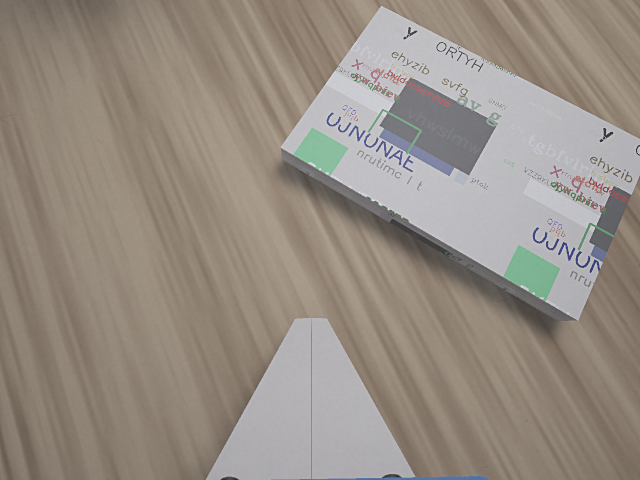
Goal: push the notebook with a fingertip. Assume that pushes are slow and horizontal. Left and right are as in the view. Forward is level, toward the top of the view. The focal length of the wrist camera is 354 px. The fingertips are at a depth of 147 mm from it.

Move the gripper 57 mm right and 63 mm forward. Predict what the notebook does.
It slides along with almost no turn.

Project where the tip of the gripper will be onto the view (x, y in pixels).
(434, 181)

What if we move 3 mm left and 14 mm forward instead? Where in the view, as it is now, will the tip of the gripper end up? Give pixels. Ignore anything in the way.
(303, 287)

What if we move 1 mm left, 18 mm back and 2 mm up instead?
(307, 369)

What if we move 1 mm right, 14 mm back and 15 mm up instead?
(312, 360)
